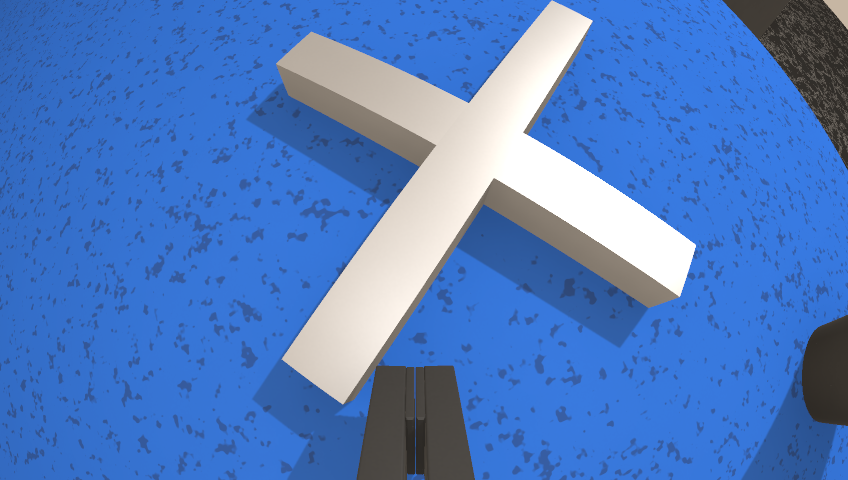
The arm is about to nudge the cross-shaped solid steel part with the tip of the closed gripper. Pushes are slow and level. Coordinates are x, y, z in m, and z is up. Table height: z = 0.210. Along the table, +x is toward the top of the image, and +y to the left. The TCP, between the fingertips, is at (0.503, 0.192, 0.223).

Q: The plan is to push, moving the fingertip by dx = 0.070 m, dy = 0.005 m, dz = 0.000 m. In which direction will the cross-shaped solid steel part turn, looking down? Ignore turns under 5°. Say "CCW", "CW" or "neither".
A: CW

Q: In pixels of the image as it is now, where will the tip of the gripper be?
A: (399, 152)

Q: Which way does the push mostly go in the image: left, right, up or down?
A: up

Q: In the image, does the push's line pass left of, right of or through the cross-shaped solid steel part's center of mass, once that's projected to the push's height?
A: Left of it

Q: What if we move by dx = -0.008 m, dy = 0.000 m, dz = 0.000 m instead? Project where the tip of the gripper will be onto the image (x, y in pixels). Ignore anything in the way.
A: (415, 427)
